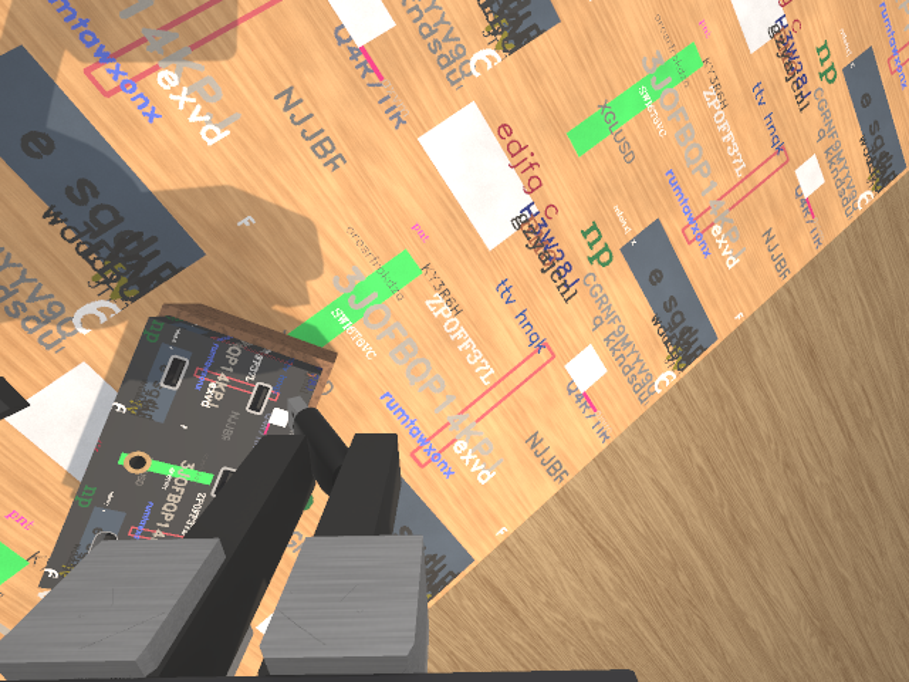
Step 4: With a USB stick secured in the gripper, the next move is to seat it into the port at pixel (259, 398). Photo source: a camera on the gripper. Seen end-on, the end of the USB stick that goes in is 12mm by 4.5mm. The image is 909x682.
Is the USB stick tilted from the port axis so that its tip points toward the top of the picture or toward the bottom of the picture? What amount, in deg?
Up, 18°
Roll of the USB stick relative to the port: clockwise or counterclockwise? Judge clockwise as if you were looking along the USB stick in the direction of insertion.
Counterclockwise
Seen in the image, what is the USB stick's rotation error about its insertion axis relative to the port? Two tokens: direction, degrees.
anticlockwise 24
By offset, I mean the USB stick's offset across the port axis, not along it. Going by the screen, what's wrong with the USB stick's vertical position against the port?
It's high
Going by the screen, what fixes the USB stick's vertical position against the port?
Bring it lower
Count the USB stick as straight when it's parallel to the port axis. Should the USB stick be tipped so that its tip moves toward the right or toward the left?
Its tip should move toward the right.
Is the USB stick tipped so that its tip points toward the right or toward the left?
Its tip points toward the left.
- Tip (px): [294, 410]
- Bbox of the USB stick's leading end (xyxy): [287, 395, 300, 426]
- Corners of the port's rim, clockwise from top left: [258, 384], [270, 387], [259, 412], [248, 409]
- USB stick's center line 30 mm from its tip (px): [328, 459]
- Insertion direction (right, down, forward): [-0.26, -0.11, 0.96]
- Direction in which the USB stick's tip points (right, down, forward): [-0.65, -0.38, 0.66]
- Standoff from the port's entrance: 38.9 mm
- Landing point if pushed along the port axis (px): [308, 386]
